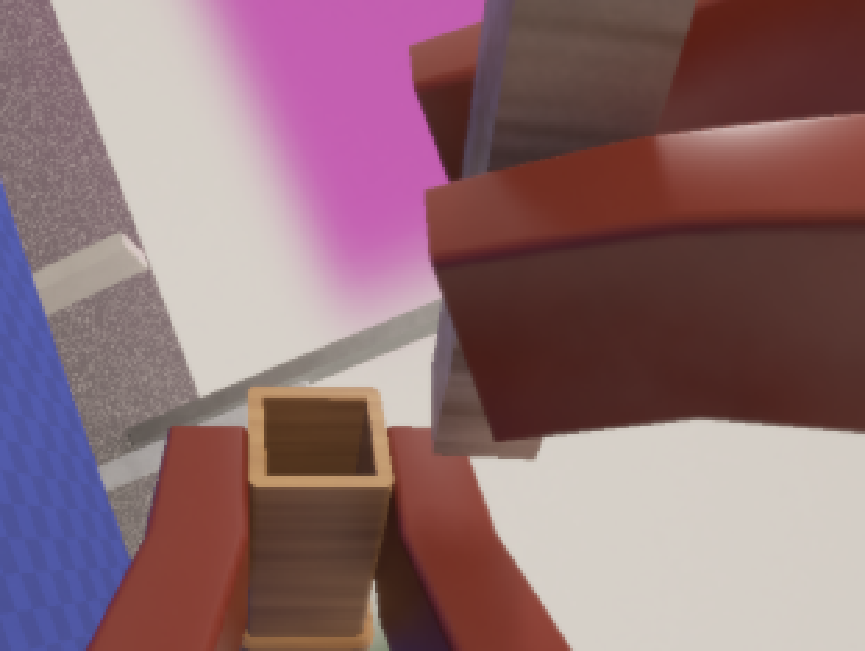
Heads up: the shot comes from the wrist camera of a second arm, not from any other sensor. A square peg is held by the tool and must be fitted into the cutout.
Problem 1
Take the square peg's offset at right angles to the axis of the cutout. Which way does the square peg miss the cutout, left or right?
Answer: right

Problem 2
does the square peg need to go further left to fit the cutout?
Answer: yes

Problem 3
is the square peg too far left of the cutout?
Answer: no

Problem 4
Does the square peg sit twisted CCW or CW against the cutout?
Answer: It sits twisted 6° CW.

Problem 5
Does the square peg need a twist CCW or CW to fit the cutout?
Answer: It needs a 6° twist CCW.

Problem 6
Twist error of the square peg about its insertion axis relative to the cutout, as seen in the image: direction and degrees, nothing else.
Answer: clockwise 6°

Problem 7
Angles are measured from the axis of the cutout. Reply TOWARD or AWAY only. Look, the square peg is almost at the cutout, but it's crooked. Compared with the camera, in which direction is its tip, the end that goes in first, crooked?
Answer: AWAY

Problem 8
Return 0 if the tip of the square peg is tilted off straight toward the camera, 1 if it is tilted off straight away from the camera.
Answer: 1

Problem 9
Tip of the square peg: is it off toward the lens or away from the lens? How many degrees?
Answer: Away from the lens, 15°
